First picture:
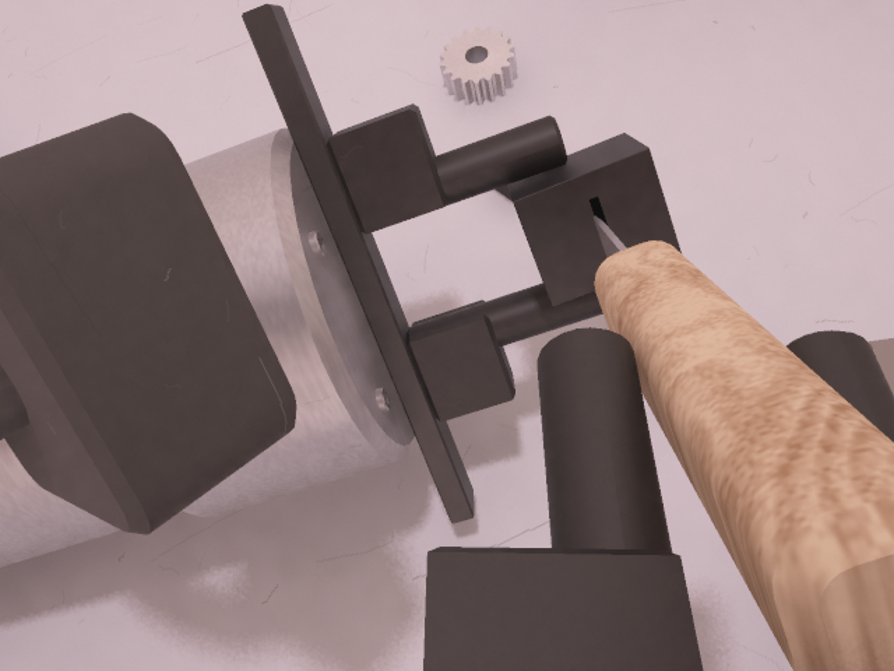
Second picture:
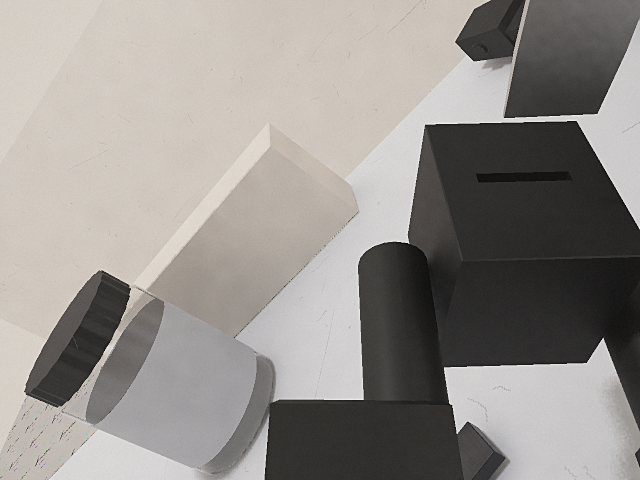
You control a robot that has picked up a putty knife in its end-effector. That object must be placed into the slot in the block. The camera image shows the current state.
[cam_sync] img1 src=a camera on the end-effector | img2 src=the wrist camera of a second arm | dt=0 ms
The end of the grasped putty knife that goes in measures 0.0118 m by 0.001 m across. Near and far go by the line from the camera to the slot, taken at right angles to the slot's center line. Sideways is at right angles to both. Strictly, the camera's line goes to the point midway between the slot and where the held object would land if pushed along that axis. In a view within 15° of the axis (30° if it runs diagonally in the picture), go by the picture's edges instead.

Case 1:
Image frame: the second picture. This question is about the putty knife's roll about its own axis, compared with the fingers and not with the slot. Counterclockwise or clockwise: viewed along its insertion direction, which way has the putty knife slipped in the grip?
It has slipped counterclockwise in the grip.
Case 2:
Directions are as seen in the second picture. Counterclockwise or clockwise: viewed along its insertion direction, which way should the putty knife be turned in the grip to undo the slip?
It should be turned clockwise in the grip.
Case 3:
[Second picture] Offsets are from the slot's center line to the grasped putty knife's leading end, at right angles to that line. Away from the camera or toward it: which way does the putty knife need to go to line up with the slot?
away
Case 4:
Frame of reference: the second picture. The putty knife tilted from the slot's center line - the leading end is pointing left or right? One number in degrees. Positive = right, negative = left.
1.5
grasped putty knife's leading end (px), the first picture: (604, 244)
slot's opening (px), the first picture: (603, 228)
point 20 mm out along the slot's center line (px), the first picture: (623, 255)
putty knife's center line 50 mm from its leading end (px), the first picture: (676, 338)
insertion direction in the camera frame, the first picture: [0.02, -0.36, 0.93]
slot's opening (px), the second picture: (523, 176)
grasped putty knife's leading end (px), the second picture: (549, 114)
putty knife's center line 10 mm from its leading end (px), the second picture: (575, 33)
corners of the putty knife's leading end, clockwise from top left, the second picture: (502, 115), (595, 111), (597, 114), (503, 118)
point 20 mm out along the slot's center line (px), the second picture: (571, 35)
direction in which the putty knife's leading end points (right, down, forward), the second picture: [0.03, 0.69, 0.72]
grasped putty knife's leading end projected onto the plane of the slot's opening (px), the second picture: (525, 185)
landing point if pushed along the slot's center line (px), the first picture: (594, 230)
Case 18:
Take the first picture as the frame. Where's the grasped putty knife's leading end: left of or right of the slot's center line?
left
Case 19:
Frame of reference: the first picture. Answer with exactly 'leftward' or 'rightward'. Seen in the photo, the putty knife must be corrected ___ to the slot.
rightward
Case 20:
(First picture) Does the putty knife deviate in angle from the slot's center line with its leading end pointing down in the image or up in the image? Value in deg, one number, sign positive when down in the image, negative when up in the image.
1.4
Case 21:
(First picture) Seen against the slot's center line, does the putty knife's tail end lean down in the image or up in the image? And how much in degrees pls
up, 1.4 deg
